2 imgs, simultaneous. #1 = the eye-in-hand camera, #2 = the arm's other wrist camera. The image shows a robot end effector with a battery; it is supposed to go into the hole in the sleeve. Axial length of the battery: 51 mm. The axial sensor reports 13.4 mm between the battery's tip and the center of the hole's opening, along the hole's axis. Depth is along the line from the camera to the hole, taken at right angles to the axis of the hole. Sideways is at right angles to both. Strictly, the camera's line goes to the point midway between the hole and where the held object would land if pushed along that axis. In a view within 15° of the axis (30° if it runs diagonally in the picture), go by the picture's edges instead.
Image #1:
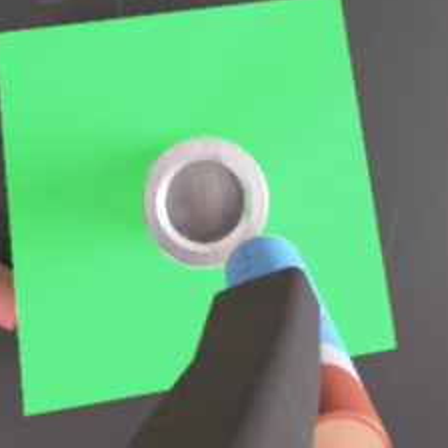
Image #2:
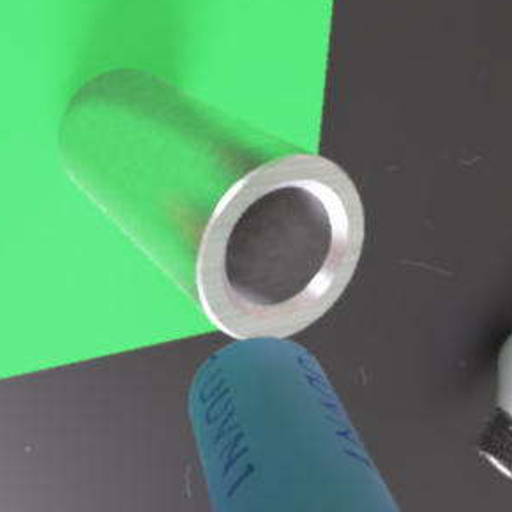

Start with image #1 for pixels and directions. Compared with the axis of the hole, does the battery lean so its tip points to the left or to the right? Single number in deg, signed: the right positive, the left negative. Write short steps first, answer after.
Tip at (262, 271)
30 mm back along its center line: (299, 370)
If it were straight, that would be at (288, 302)
The difference has a component of 12.0 px to the right
At about 6.88 px/mm, that's 12.0 / 6.88 = 1.7 mm
Its back end leans asin(1.7 / 30) = 3° that way, so its tip points to the left
Final answer: -3

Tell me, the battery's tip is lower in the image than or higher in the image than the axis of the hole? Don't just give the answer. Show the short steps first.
Tip at (262, 271), hole at (205, 201)
Gap along the axis ≈ 13.4 mm
Pushed straight in, it lands at (253, 262)
Its miss has a component of 60.8 px toward the bottom of the picture
Scale that way ≈ 5.36 px/mm
Offset = 60.8 / 5.36 = 11.3 mm
Final answer: Lower

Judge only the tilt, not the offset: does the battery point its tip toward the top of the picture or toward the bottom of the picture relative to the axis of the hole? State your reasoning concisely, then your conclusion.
Tip at (262, 271)
30 mm back along its center line: (299, 370)
If it were straight, that would be at (288, 302)
The difference has a component of 71.7 px toward the bottom of the picture
At about 7.46 px/mm, that's 71.7 / 7.46 = 9.6 mm
Its back end leans asin(9.6 / 30) = 19° that way, so its tip points toward the top of the picture
Final answer: Up
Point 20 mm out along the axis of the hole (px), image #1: (212, 209)
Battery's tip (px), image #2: (256, 395)
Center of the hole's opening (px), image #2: (286, 251)
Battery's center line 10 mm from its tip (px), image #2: (284, 467)
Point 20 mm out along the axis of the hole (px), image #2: (406, 337)
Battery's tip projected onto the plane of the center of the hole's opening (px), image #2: (193, 328)
